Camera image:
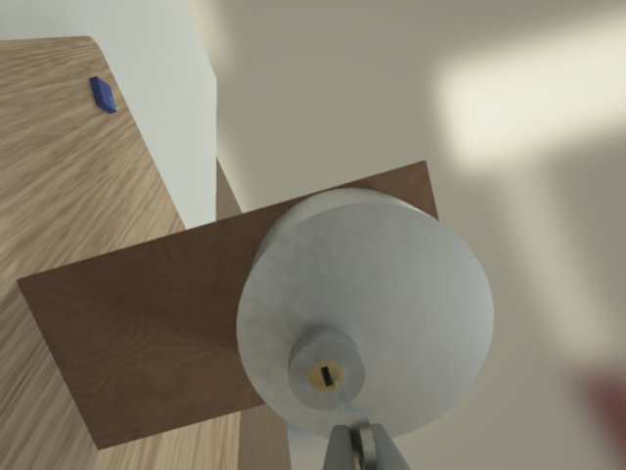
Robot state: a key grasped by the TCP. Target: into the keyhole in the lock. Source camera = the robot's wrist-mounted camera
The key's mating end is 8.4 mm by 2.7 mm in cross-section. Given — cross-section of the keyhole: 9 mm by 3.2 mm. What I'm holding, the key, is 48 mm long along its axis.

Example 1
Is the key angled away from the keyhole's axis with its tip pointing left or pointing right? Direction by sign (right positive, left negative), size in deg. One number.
-7.4
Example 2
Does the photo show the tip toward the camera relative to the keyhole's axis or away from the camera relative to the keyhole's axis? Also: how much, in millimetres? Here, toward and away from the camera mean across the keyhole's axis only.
Away, 4.7 mm
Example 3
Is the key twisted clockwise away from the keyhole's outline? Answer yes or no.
Yes
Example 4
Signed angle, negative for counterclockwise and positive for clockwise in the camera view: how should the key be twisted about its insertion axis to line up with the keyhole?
-15.6°
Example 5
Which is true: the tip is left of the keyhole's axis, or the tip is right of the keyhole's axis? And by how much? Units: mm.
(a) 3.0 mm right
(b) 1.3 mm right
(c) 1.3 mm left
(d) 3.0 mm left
a
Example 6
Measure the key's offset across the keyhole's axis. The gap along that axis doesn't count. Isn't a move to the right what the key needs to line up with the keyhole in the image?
No
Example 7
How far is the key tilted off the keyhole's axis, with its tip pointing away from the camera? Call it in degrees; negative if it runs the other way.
1.5
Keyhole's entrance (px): [326, 376]
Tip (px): [335, 386]
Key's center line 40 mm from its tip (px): [363, 454]
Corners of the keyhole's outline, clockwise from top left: [319, 367], [327, 365], [333, 384], [325, 386]
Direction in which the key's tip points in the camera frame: [-0.16, -0.18, 0.97]
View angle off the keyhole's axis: 32.3 deg
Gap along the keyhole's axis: 0.4 mm
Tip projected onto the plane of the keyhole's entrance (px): [335, 385]
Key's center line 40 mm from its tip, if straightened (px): [347, 460]
